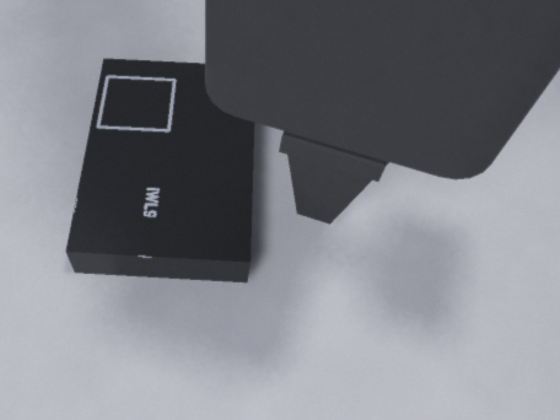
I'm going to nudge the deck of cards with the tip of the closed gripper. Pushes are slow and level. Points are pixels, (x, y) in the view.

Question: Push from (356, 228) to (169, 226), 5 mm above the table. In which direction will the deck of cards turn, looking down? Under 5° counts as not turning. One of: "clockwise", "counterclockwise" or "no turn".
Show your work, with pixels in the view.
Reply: In the view, it goes mostly left.
The center of mass is at (170, 163). Projected to the push's height, it's at (171, 169).
The push's line passes below the center of mass.
Pushing left, below the center of mass, turns it clockwise.
Answer: clockwise
